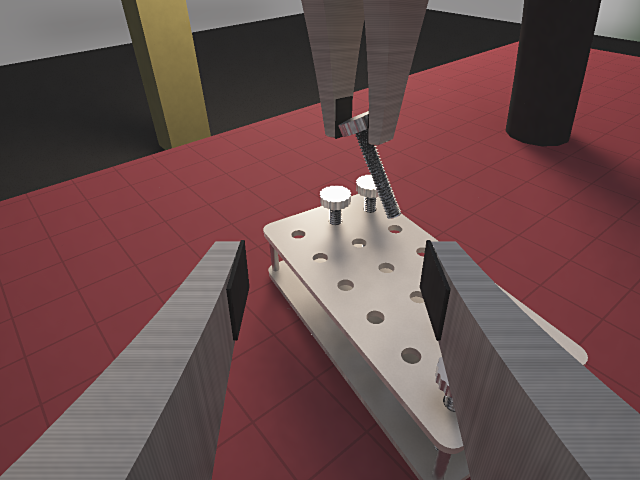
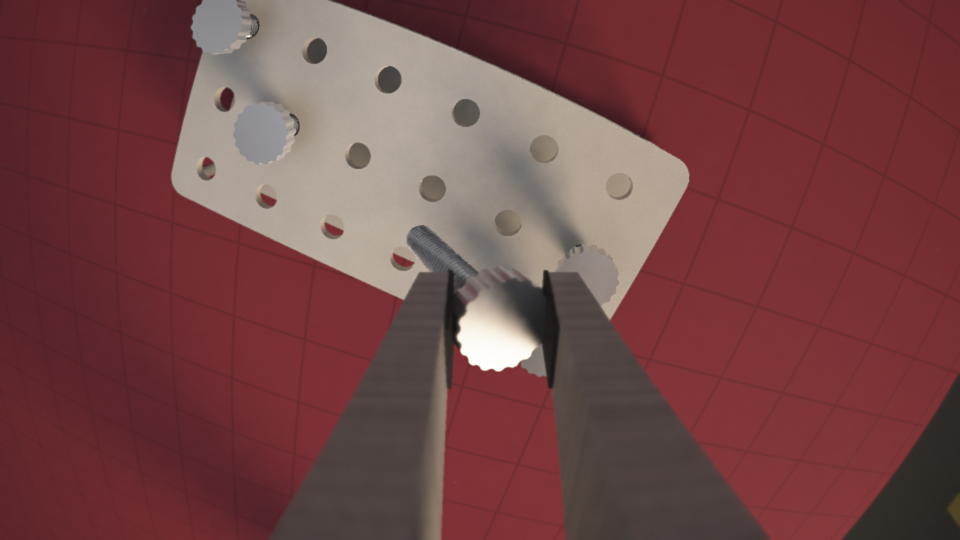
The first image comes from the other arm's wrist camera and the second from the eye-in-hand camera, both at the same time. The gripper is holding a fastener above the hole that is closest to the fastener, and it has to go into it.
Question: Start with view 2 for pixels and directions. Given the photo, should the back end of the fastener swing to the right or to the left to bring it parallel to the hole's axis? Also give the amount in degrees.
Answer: 28.0 degrees left
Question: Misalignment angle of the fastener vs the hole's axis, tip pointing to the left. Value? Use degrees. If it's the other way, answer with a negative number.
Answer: 28.0
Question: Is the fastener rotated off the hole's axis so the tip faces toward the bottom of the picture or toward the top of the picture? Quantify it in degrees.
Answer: 1.0 degrees up
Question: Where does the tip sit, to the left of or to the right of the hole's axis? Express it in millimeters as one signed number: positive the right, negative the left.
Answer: 1
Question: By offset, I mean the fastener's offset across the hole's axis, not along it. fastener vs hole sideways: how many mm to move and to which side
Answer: 1 mm, left
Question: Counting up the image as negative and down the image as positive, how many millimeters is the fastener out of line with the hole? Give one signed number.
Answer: +7 mm
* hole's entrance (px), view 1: (386, 267)
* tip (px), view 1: (394, 215)
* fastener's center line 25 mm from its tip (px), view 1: (377, 172)
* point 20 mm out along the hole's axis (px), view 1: (389, 238)
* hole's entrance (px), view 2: (432, 188)
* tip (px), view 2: (419, 238)
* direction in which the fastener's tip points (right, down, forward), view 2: [-0.39, -0.35, 0.85]
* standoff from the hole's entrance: 30 mm
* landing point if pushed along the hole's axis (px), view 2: (437, 209)
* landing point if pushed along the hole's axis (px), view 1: (390, 260)
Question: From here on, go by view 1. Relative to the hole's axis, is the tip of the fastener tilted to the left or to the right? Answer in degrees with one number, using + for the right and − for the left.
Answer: 24.6
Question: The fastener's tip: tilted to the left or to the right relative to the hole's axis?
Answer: right
